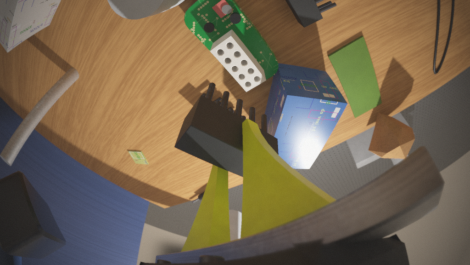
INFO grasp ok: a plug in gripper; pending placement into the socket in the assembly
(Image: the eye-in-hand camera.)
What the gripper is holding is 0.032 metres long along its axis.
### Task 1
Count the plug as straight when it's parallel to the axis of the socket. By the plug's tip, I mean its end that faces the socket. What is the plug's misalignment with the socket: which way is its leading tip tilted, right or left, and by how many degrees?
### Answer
Right, 4 degrees
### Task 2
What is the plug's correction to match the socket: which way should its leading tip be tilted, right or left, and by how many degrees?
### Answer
Left, 4 degrees
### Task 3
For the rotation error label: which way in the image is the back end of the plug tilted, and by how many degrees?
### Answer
Left, 4°
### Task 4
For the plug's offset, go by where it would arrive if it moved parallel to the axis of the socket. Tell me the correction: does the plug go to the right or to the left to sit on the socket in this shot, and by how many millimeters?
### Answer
To the right, 2.0 millimeters
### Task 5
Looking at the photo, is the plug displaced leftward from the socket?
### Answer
Yes
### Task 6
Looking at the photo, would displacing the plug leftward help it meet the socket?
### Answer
No
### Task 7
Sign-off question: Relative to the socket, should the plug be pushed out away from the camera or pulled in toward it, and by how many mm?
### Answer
In toward the camera, 1.2 mm
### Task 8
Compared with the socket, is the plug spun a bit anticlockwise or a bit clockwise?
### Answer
anticlockwise
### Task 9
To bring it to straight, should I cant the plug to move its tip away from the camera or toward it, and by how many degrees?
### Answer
Tip away from the camera, 3°
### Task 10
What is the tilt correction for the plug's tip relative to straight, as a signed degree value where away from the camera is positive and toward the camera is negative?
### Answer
+3°
